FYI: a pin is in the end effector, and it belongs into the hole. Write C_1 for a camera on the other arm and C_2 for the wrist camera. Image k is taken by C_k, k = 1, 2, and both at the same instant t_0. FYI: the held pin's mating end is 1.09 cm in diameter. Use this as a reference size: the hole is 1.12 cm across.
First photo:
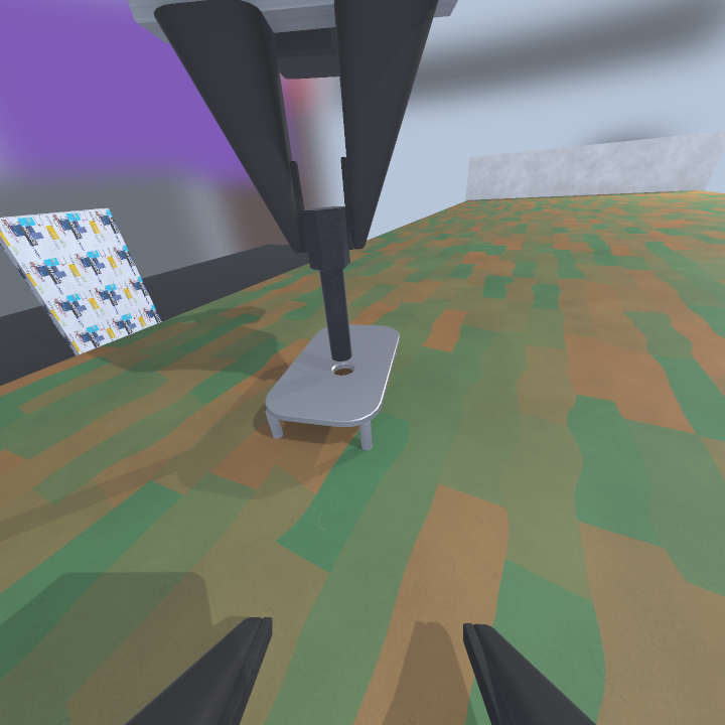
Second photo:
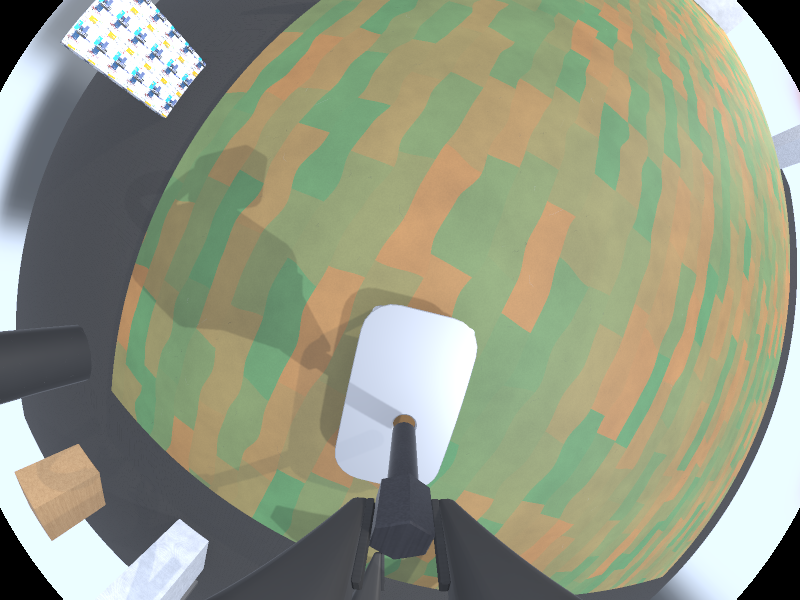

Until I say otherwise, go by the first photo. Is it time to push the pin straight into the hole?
Yes. It's lined up and straight, so push it straight in.
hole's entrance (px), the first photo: (343, 368)
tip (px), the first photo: (341, 356)
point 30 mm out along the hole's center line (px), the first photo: (336, 316)
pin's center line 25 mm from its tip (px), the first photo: (336, 311)
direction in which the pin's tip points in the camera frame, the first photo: [0.07, 0.84, 0.53]
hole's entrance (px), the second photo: (404, 425)
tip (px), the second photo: (403, 432)
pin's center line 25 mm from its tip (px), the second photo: (403, 460)
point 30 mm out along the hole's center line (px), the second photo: (403, 456)
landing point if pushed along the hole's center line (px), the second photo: (404, 425)
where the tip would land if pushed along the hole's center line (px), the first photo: (343, 368)
